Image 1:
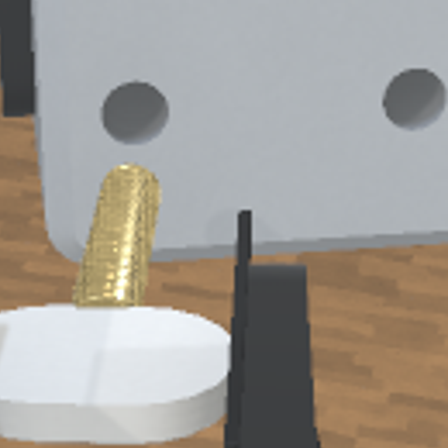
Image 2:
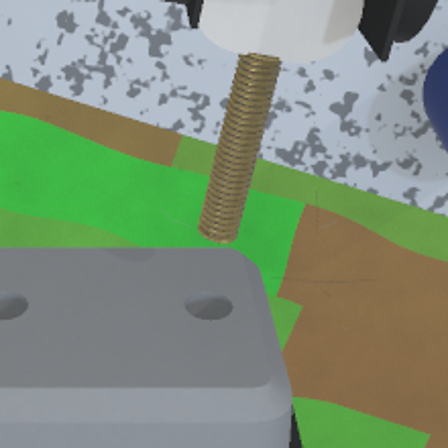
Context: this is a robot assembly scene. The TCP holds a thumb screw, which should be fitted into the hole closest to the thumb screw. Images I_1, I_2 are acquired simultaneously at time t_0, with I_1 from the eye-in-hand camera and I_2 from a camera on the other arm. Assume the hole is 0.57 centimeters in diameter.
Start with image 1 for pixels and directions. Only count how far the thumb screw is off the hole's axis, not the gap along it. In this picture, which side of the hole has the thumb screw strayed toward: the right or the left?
It has strayed toward the left.

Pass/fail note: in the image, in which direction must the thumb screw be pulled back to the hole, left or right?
Right

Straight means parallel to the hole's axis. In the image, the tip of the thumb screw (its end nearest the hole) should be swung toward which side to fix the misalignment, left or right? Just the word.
left

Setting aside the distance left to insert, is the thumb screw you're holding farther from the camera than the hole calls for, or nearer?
Farther
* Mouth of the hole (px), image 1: [134, 113]
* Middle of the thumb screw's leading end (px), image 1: [131, 190]
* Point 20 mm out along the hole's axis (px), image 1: [161, 207]
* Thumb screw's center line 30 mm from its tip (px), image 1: [92, 373]
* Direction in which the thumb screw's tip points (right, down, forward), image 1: [0.00, -0.49, 0.87]
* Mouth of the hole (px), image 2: [208, 305]
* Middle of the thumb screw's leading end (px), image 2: [216, 232]
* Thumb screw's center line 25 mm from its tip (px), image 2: [265, 39]
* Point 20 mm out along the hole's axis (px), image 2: [214, 153]
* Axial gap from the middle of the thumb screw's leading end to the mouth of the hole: 7 mm
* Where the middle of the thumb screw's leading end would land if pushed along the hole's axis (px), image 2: [214, 286]
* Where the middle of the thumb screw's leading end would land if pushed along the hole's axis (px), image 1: [122, 156]

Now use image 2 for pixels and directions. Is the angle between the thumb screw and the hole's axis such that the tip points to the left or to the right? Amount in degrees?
Left, 10°

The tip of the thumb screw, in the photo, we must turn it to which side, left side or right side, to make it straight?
right

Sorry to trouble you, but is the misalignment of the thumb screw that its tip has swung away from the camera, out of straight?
No
